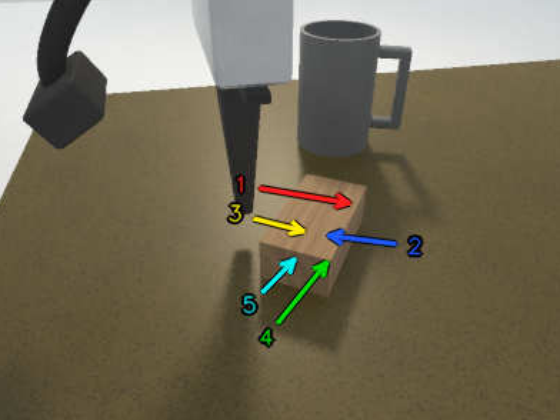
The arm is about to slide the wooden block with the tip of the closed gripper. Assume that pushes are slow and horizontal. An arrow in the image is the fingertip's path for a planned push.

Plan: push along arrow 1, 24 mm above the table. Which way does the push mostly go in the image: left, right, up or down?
right

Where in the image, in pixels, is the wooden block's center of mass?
(316, 229)

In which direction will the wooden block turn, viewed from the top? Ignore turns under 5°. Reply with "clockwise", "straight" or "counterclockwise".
clockwise
